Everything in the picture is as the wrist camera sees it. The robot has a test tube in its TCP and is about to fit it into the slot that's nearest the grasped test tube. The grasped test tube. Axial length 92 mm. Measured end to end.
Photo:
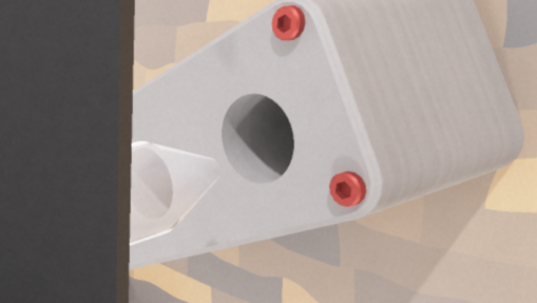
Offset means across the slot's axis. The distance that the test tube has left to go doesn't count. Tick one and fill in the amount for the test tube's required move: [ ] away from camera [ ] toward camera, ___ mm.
Toward camera, 1.1 mm
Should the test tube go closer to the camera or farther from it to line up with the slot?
Closer
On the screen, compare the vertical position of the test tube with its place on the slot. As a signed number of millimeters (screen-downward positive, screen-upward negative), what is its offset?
+3.6 mm
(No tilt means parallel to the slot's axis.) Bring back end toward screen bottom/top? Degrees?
Toward screen top, 2°
